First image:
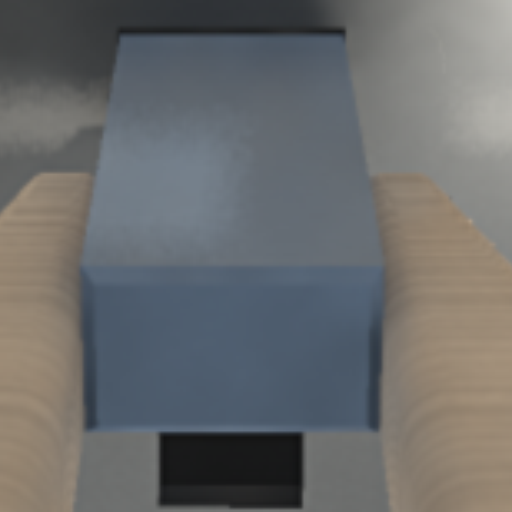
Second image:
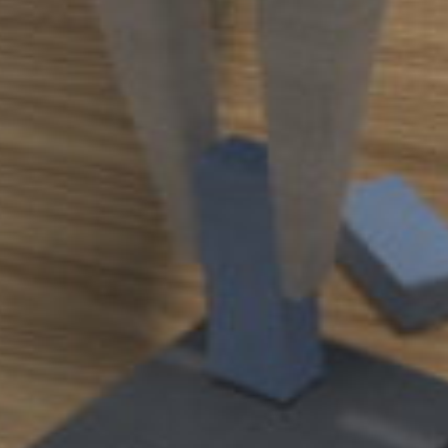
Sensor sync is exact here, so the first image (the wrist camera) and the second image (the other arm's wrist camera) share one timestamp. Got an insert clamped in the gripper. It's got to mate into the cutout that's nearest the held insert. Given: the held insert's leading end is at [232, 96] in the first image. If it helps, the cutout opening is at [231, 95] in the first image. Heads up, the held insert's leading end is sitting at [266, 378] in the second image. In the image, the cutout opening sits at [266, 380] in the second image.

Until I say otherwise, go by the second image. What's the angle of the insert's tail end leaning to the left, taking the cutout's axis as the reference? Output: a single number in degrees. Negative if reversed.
-1
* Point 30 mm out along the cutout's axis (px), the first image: [230, 283]
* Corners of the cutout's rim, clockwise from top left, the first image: [117, 28], [345, 28], [342, 161], [120, 160]
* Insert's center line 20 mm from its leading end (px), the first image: [232, 206]
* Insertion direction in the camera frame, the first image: [-0.01, -0.34, 0.94]
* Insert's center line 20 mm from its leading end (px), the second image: [259, 271]
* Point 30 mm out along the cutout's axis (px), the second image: [253, 217]
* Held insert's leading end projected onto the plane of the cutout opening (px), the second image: [266, 380]
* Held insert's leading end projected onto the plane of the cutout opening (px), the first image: [232, 95]
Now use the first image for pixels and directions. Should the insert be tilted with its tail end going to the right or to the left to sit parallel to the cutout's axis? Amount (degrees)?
0 degrees
